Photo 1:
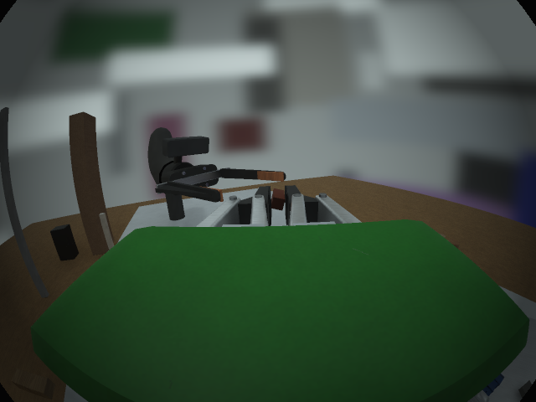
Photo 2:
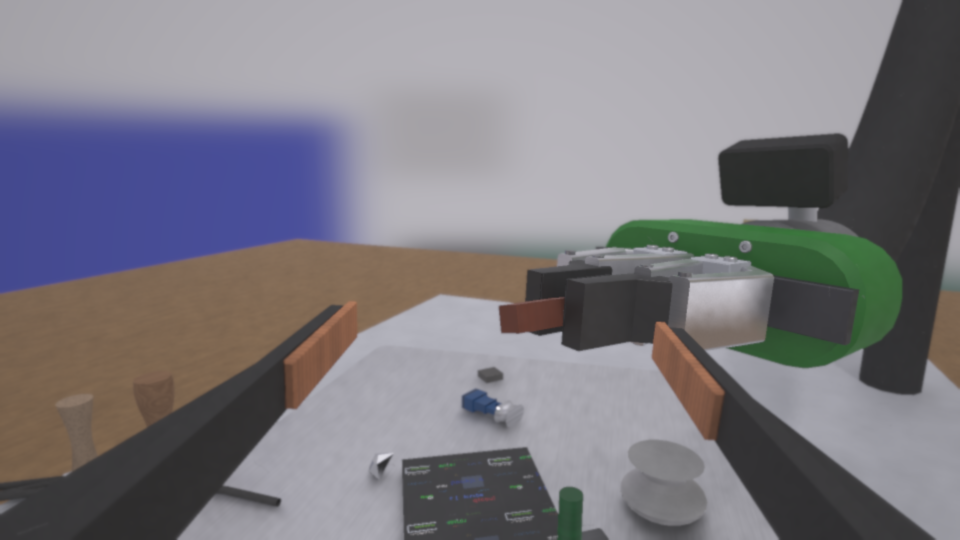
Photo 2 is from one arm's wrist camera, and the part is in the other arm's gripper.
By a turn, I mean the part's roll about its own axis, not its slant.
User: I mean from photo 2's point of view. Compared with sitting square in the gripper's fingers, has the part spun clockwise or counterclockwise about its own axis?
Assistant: counterclockwise

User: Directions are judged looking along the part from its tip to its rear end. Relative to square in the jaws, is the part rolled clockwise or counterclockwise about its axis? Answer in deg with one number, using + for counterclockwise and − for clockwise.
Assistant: 14
